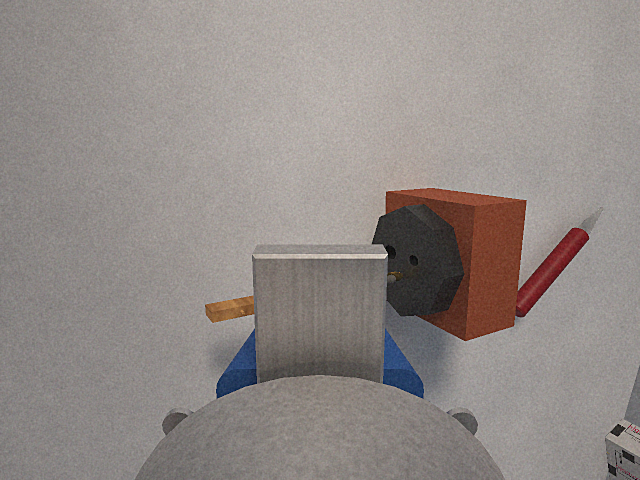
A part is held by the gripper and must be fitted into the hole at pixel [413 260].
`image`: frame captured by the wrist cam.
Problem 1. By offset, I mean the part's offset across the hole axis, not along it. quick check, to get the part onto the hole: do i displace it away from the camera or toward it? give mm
toward the camera, 9.2 mm

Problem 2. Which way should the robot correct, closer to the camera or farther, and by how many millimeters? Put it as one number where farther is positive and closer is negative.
-9.2 mm

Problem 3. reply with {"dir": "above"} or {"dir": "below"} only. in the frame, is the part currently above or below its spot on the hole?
{"dir": "below"}

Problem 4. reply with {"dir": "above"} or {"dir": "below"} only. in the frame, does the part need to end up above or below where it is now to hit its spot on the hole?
{"dir": "above"}
